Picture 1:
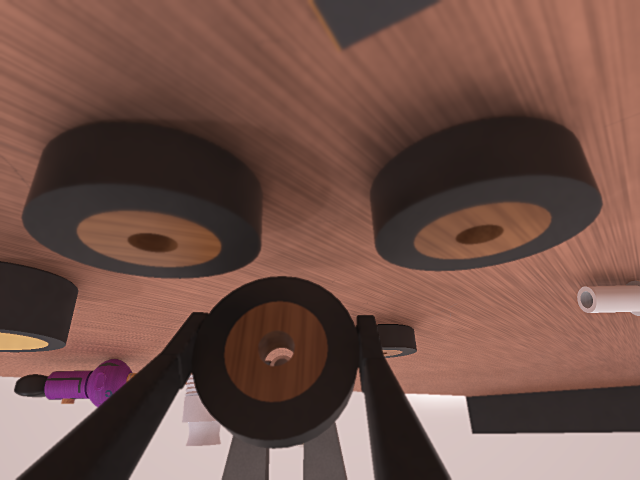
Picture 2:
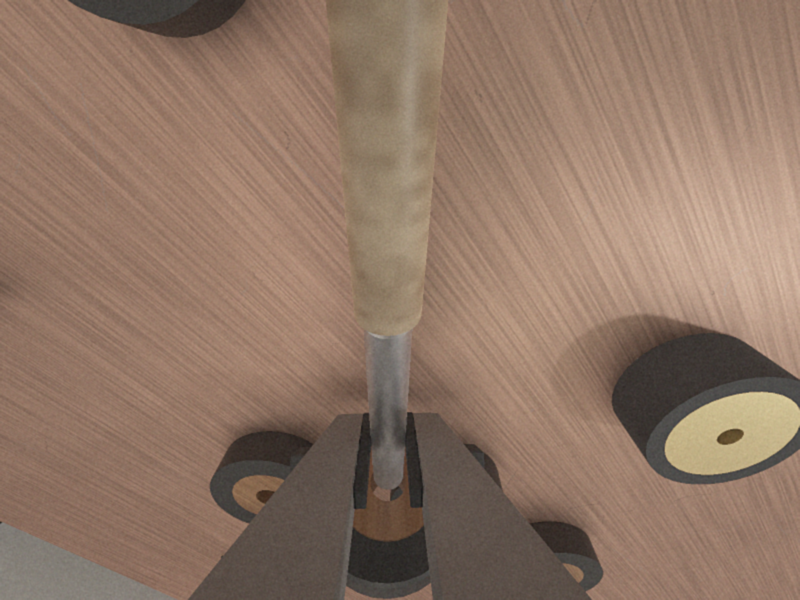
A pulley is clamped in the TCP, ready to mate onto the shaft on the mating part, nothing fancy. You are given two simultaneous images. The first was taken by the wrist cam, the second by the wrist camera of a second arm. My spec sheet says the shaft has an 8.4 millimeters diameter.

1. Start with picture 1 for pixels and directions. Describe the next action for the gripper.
It's lined up and straight, so slide it straight on.
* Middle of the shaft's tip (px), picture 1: [281, 366]
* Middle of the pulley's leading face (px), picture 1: [280, 364]
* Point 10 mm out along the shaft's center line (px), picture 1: [278, 355]
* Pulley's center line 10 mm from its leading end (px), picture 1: [277, 352]
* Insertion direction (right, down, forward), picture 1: [0.01, 0.59, 0.81]
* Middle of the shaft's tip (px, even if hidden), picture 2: [388, 476]
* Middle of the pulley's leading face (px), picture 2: [388, 481]
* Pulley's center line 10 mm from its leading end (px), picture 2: [388, 494]
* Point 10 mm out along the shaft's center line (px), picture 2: [388, 490]
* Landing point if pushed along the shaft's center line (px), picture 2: [388, 477]
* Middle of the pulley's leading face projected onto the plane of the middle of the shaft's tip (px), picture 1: [281, 367]
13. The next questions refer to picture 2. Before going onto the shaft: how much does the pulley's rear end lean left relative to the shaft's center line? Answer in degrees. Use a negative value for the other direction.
0
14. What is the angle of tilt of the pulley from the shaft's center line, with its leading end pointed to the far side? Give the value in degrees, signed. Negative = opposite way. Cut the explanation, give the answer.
0
